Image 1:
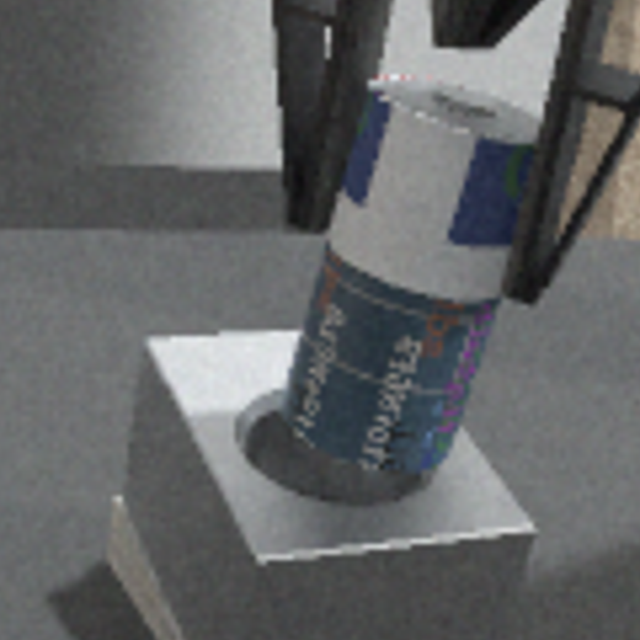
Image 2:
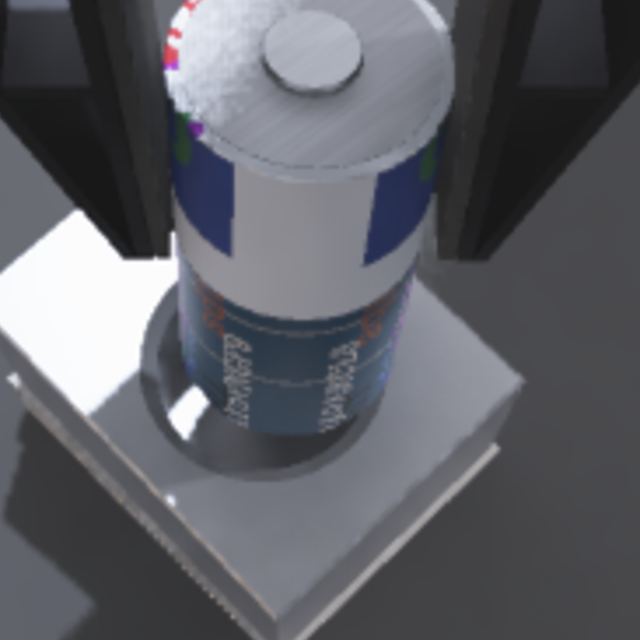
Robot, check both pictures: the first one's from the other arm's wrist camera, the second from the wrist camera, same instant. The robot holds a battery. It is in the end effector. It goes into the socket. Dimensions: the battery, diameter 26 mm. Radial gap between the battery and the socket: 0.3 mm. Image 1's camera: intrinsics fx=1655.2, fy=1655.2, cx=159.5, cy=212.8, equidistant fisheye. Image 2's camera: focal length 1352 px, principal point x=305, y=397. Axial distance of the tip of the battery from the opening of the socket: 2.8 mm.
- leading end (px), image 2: x=288, y=338
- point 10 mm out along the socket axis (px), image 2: x=261, y=331

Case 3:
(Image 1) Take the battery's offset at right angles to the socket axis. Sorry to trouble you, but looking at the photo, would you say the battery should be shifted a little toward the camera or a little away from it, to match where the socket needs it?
toward

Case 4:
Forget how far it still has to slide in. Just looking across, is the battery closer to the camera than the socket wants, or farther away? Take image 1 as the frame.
farther away
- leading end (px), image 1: x=364, y=428

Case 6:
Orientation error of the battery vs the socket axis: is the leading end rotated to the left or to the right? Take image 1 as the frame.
left

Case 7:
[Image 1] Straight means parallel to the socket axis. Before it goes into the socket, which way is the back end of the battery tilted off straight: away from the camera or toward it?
The back end is tilted 8° away from the camera.

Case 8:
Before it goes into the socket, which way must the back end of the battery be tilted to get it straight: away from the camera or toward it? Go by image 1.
The back end must be tilted 8° toward the camera.
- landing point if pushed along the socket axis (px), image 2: x=288, y=346
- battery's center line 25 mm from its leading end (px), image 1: x=413, y=272
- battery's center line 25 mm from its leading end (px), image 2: x=298, y=220
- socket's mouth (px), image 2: x=263, y=360
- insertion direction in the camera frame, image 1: [-0.12, 0.88, 0.45]
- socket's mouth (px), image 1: x=337, y=442
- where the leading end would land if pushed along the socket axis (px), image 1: x=361, y=443
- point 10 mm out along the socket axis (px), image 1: x=349, y=385

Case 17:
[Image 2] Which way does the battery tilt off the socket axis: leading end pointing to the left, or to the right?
left

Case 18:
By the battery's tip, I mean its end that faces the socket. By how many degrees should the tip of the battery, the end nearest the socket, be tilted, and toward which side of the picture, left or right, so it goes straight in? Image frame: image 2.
3° to the right
